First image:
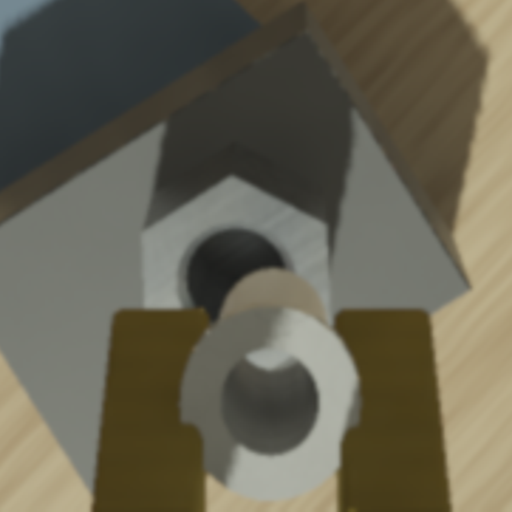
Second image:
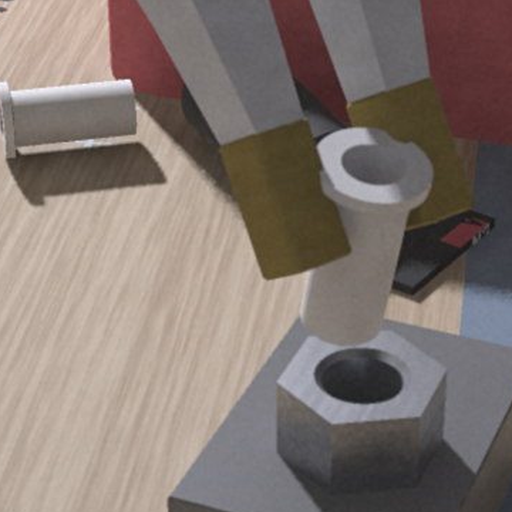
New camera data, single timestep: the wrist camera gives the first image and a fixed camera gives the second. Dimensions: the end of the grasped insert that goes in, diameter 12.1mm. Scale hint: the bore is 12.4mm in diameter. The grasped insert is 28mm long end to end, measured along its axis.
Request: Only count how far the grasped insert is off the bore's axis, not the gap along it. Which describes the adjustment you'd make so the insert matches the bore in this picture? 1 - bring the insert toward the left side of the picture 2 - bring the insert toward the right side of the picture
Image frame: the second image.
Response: 2
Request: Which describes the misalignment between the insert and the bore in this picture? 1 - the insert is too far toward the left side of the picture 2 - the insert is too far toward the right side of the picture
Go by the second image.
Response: 1
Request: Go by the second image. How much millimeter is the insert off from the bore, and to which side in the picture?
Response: 3.4 mm to the left
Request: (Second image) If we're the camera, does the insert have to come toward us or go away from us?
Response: away from us
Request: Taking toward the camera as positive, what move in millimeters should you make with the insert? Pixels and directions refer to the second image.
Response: -3.0 mm
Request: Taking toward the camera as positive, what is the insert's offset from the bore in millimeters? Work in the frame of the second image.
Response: 3.0 mm
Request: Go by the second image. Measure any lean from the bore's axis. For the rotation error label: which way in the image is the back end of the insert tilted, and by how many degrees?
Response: Right, 8°
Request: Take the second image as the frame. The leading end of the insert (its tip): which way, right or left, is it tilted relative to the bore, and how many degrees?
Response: Left, 8°
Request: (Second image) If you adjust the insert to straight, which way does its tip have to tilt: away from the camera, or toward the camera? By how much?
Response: Toward the camera, 9 degrees
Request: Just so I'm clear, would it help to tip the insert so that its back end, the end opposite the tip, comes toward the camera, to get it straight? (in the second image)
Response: No
